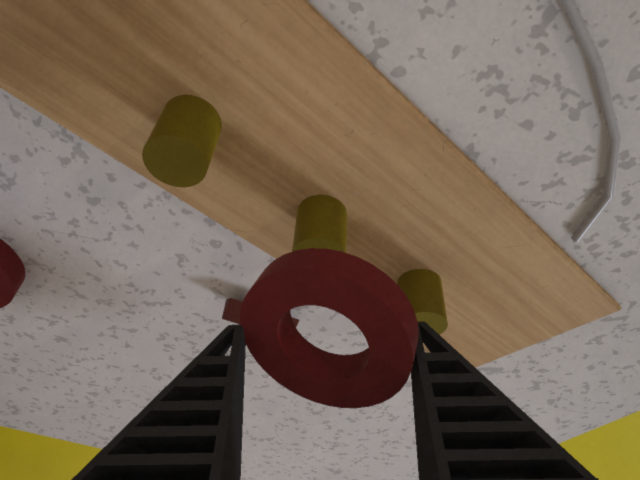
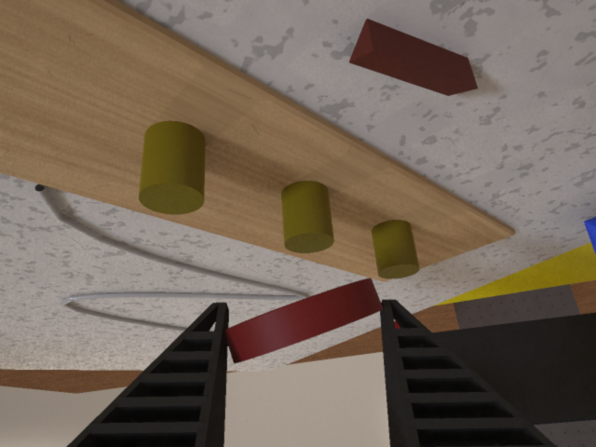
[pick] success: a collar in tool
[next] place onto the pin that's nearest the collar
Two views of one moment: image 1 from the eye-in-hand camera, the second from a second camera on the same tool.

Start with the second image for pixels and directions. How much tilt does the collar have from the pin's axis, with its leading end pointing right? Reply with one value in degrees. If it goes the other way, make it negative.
-15
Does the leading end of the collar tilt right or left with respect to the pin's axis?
left
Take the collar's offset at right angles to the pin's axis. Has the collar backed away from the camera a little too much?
No
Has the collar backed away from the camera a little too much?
No
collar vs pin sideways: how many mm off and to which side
4.6 mm, left
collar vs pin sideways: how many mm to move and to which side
4.6 mm, right
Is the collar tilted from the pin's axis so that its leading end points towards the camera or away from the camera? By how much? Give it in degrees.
14° towards
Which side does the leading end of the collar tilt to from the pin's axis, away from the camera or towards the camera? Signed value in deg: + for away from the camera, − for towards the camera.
-14
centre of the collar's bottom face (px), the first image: (333, 320)
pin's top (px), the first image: (318, 256)
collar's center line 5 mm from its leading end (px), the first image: (326, 333)
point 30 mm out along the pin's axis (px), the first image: (311, 351)
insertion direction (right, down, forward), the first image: [0.05, -0.72, 0.69]
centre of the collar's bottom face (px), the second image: (298, 304)
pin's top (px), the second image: (309, 243)
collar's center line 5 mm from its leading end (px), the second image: (304, 321)
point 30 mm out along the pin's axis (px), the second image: (318, 343)
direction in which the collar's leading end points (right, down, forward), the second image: [-0.33, -0.92, 0.20]
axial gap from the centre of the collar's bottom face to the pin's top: 19.4 mm
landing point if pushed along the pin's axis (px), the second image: (293, 241)
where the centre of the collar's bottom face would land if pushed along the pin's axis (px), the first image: (335, 262)
